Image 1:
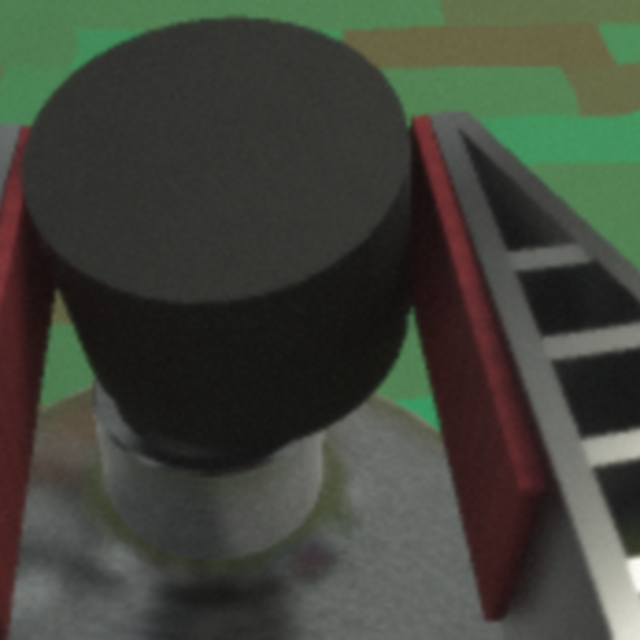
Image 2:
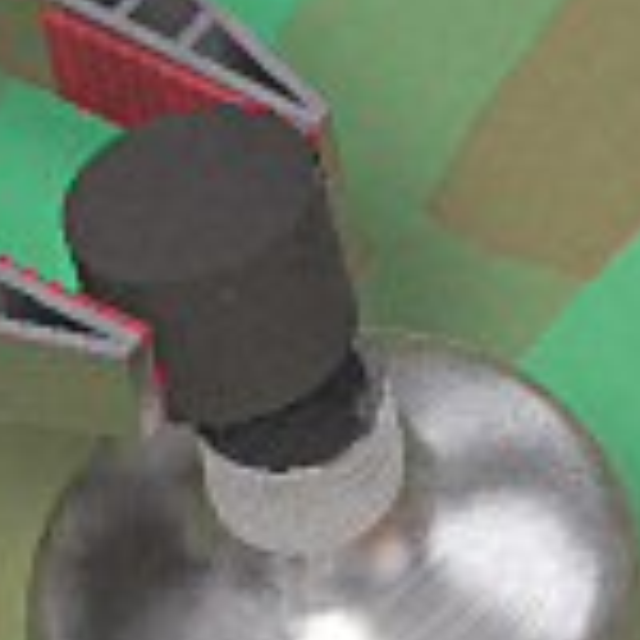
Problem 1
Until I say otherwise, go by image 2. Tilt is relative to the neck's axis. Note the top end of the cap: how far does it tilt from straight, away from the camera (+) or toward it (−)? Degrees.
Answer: 11°

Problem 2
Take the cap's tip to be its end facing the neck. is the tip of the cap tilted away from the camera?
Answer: no

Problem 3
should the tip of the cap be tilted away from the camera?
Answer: yes

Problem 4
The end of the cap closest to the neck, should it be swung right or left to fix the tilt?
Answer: It should be swung left.

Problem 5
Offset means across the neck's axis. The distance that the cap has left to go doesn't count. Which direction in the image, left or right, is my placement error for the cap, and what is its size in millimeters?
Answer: Left, 3.8 mm

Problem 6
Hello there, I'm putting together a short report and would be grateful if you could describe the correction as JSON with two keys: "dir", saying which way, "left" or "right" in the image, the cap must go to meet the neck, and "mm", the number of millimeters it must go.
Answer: {"dir": "right", "mm": 3.8}
